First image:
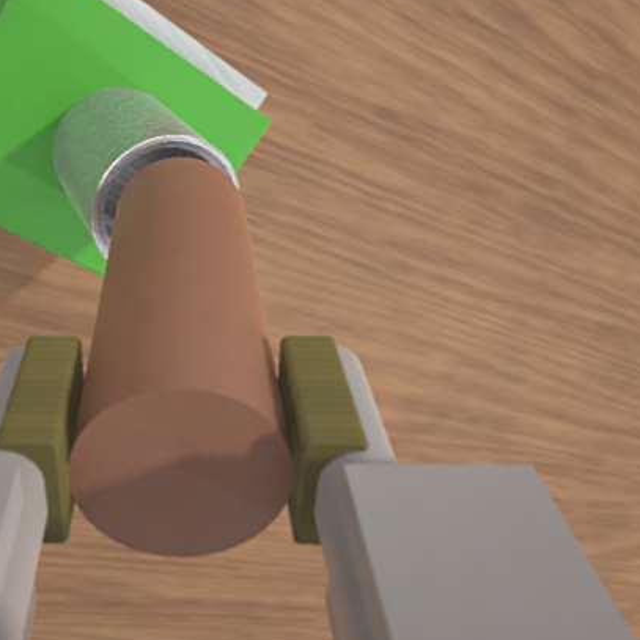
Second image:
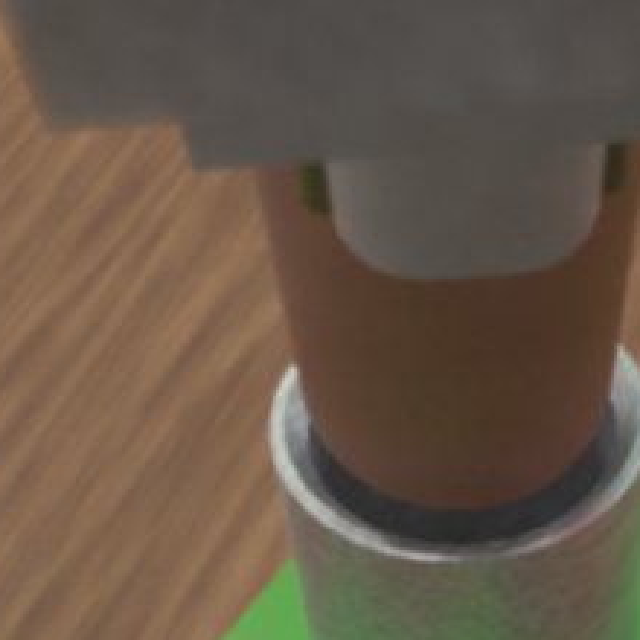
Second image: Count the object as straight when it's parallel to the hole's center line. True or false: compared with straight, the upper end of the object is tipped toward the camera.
True
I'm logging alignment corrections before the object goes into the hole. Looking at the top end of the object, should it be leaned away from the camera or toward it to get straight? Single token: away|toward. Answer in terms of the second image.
away
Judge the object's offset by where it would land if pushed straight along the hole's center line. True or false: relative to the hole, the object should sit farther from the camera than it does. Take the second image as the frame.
False
